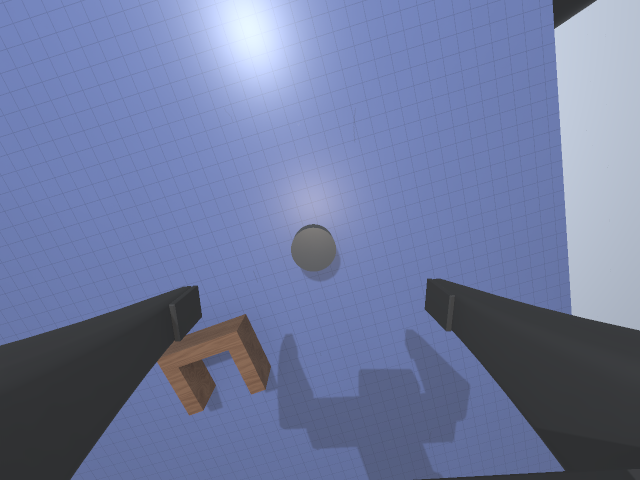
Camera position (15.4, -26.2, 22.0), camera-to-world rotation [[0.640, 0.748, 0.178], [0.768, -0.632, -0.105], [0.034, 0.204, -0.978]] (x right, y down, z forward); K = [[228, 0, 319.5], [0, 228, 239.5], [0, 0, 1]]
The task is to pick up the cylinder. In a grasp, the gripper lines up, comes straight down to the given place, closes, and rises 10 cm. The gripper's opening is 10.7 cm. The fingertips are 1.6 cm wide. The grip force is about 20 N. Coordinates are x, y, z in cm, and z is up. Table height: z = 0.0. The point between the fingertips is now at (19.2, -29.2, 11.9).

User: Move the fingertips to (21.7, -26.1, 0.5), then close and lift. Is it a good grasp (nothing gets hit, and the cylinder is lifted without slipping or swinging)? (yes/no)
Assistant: no

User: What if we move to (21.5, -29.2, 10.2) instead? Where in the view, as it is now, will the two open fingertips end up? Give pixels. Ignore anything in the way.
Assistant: (245, 315) and (433, 309)

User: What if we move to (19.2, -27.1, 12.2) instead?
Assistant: (231, 275) and (465, 268)
